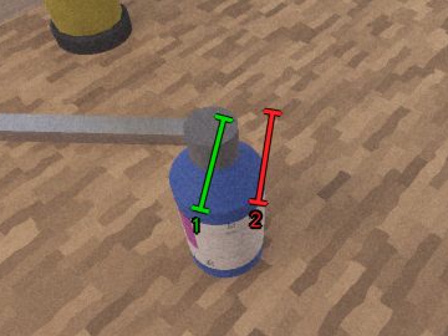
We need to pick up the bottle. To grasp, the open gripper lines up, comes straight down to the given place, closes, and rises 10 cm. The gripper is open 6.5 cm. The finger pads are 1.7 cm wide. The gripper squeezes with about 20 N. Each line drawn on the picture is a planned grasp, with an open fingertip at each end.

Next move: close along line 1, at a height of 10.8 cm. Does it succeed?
Yes
